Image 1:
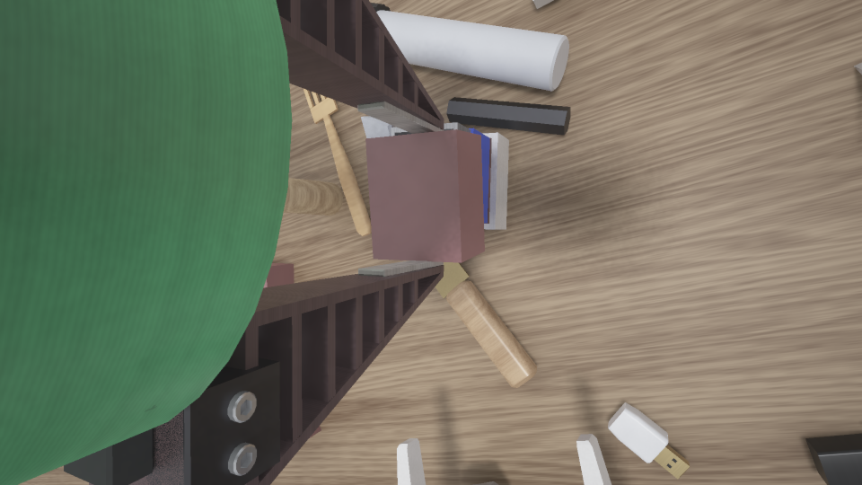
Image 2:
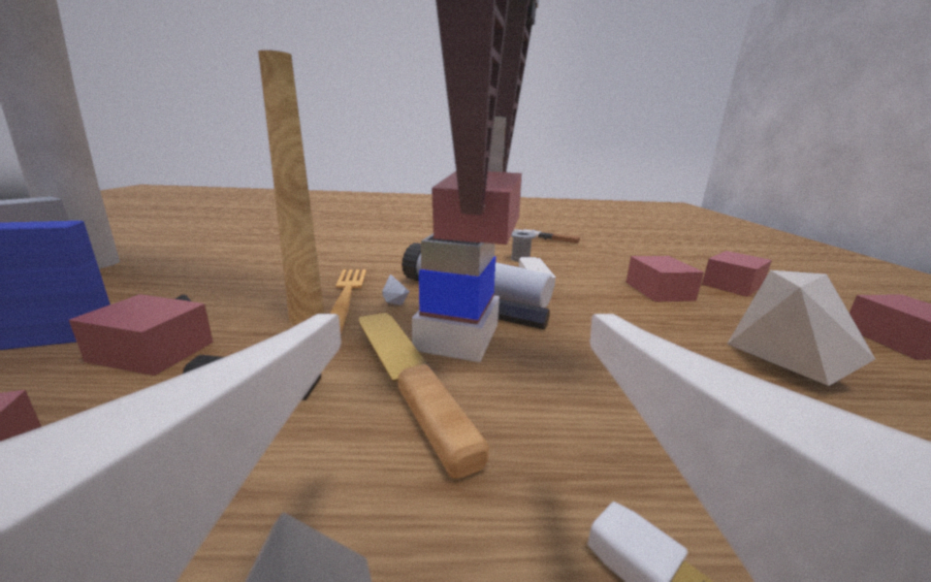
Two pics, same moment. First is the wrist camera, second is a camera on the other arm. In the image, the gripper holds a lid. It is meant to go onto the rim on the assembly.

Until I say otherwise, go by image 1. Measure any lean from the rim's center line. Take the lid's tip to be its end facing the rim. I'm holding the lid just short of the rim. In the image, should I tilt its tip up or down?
Down

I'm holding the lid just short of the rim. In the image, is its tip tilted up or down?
Up

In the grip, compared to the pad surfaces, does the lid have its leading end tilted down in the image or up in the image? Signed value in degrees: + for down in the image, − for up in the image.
-6
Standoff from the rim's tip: 7.4 mm
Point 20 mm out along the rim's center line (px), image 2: (462, 197)
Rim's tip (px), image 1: (422, 172)
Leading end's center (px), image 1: (441, 195)
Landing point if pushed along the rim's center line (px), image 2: (478, 241)
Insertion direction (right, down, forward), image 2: [-0.03, 0.93, 0.36]
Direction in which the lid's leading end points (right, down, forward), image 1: [0.42, -0.13, 0.90]
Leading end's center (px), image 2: (479, 227)

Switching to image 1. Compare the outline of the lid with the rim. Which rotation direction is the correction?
Clockwise

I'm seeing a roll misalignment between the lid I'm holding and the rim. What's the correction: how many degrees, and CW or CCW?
2° CW
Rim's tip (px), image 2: (461, 235)

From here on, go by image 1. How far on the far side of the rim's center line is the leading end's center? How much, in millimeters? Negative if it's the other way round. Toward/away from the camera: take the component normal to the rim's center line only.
-13.9

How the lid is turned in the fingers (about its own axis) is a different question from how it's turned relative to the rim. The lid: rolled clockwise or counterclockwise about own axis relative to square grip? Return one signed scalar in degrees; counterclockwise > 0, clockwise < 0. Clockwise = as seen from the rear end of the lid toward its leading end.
0
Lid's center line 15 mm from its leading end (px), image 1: (423, 197)
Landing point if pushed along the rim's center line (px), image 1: (448, 196)

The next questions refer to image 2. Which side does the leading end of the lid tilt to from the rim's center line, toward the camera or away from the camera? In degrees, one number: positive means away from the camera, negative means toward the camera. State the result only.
+6

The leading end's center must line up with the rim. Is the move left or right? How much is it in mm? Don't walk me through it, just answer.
Left, 9.4 mm

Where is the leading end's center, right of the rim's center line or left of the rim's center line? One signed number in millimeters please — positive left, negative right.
-9.4

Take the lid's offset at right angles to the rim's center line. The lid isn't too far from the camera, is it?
No, it isn't.

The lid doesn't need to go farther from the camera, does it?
Yes, it does.
